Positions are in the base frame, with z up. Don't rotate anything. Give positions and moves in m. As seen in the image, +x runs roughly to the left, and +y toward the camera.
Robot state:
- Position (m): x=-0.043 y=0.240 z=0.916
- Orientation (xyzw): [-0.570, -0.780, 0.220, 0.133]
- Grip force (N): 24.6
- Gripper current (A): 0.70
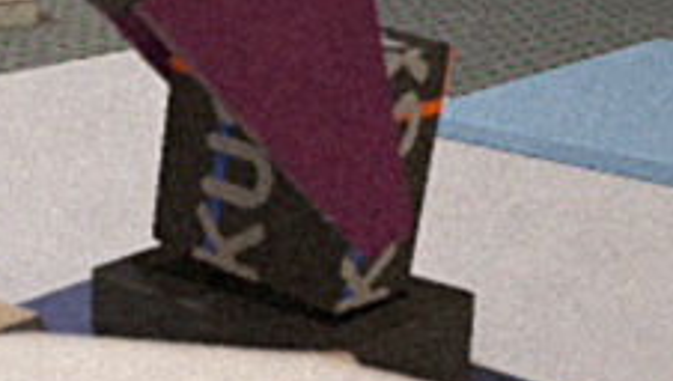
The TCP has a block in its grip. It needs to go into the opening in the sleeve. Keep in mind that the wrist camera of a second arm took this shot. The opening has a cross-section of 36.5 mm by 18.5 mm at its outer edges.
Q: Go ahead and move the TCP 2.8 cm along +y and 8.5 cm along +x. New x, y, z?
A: x=0.042 y=0.268 z=0.916
